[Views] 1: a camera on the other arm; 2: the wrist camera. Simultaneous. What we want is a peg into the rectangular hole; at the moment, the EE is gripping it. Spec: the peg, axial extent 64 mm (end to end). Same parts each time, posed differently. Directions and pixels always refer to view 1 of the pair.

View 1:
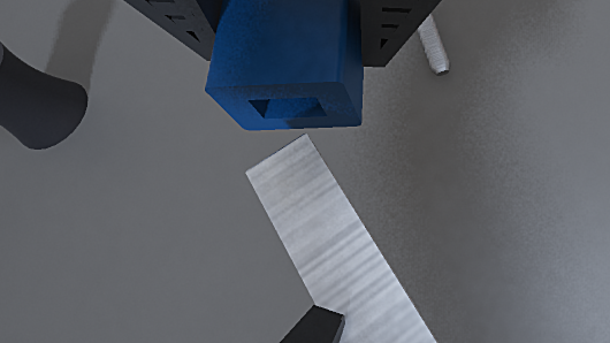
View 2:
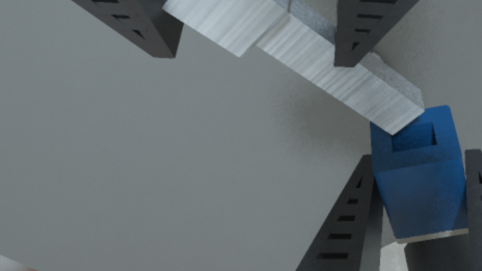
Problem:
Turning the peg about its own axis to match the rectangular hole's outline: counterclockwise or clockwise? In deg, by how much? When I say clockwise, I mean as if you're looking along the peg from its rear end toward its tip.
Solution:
0 degrees
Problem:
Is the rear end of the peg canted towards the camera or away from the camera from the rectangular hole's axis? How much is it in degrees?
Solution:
towards, 13 degrees
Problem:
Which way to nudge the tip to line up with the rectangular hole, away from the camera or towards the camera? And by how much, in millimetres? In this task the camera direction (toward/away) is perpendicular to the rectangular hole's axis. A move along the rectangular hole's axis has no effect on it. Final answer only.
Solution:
0 mm
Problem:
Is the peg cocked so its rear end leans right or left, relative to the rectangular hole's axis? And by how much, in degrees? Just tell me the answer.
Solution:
right, 32 degrees
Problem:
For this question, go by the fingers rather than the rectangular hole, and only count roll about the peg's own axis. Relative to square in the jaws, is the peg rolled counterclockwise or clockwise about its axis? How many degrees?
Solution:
counterclockwise, 1 degree
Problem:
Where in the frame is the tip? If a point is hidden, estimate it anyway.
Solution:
[282, 158]
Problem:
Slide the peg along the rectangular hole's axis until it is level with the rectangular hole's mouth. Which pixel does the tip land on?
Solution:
[288, 107]

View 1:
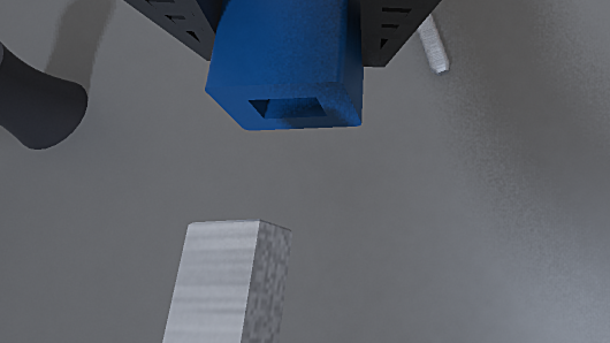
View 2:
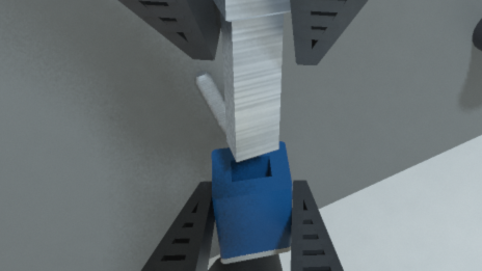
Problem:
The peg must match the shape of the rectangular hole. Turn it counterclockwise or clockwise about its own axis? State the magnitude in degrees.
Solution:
clockwise, 15 degrees
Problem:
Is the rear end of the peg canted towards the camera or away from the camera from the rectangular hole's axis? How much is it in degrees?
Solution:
away, 1 degree
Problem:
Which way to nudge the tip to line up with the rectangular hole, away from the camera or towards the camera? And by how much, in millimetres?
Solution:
away, 12 mm
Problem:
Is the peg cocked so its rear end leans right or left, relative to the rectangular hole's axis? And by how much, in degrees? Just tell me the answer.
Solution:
left, 2 degrees
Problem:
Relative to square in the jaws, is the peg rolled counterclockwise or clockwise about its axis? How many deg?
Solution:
counterclockwise, 28 degrees
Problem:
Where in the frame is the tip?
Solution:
[242, 225]
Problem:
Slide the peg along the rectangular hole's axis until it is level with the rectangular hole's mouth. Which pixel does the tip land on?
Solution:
[263, 77]
